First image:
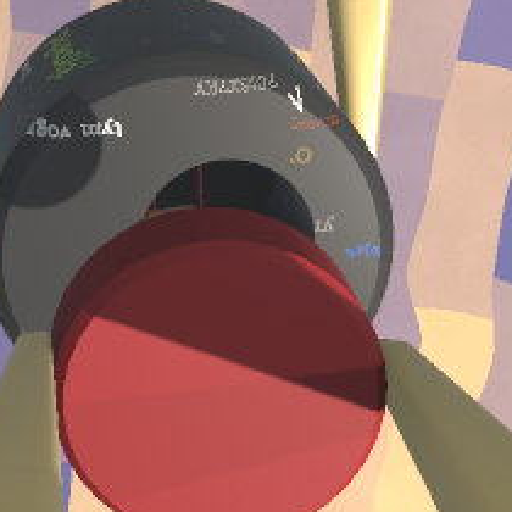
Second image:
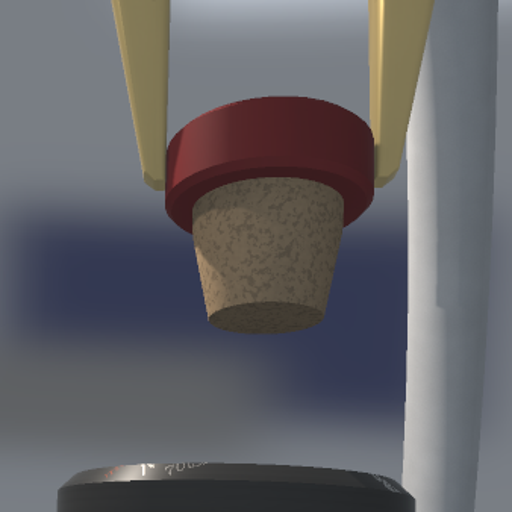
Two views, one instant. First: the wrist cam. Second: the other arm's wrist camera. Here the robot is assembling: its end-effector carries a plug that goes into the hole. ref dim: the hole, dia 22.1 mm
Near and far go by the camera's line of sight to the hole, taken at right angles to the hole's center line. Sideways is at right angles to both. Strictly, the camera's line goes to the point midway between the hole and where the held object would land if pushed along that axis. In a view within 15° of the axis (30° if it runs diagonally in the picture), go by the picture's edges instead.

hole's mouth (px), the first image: (226, 242)
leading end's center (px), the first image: (183, 276)
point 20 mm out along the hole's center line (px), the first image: (255, 313)
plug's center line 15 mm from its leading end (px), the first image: (202, 341)
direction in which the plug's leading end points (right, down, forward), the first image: [0.02, -0.24, 0.97]
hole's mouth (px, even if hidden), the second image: (200, 480)
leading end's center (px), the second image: (265, 319)
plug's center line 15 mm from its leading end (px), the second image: (266, 220)
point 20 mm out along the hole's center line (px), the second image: (203, 350)
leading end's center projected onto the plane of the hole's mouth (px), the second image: (263, 477)
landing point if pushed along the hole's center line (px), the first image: (159, 198)
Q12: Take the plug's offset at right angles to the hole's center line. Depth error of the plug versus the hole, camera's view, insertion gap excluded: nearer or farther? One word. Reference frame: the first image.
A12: nearer
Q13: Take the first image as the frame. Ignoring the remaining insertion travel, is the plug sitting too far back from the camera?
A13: No.
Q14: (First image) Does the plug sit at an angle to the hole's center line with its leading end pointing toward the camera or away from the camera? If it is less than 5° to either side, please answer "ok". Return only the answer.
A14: ok
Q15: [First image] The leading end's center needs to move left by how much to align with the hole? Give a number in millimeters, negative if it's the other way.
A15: -6
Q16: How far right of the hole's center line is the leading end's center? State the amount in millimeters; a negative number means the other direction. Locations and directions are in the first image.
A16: -6
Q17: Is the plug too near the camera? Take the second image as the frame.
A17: Yes
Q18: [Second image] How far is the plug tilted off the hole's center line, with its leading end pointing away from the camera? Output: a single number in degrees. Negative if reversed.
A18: 0
